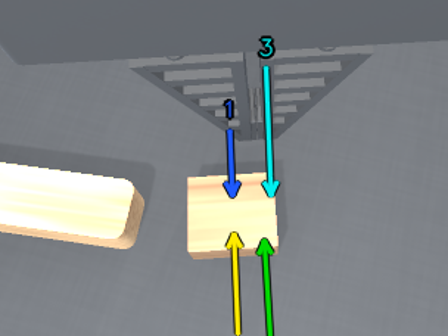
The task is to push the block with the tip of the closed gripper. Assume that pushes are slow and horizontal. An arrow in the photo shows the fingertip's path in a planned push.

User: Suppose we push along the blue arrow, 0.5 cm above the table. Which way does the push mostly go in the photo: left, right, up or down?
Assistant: down

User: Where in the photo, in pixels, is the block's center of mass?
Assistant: [233, 216]

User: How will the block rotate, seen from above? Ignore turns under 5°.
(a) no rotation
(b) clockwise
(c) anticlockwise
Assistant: a
